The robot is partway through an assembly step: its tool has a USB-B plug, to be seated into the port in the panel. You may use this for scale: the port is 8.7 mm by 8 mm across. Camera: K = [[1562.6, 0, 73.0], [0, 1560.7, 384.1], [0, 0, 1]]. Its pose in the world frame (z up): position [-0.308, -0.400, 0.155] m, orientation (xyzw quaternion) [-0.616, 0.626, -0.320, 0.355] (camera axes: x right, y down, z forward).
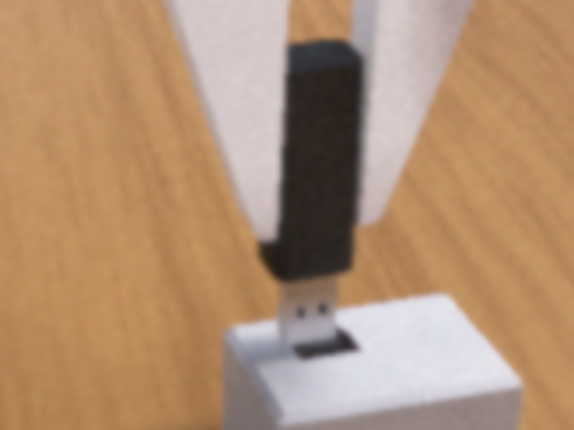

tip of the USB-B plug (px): (302, 331)
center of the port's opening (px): (321, 340)
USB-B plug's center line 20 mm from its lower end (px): (306, 216)
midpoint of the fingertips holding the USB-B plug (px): (308, 221)
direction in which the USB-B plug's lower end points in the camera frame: [0.05, 0.84, 0.54]
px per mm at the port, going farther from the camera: 3.3
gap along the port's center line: 3.0 mm
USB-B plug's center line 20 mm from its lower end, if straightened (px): (306, 216)
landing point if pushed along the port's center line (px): (301, 347)

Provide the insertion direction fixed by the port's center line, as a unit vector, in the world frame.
[0.00, 0.00, -1.00]

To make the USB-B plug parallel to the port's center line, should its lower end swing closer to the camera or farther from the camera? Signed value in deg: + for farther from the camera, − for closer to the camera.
0

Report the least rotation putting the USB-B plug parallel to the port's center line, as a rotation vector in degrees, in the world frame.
[0, 0, 0]

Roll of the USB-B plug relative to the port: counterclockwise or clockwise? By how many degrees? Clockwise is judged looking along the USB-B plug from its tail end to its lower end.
Can't tell exactly from this view: probably between 3° clockwise and 29° counterclockwise. I'd look again from closer, or from another side.

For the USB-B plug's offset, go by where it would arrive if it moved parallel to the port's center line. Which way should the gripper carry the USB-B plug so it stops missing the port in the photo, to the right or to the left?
It should carry it to the right.

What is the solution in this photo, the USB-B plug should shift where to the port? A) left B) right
B

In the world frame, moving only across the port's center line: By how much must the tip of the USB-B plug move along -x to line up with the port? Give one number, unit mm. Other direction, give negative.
-1.9

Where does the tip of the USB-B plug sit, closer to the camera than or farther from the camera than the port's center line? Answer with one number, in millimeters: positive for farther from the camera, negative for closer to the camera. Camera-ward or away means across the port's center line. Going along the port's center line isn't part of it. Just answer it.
-2.3

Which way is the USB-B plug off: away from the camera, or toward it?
toward
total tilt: 0°
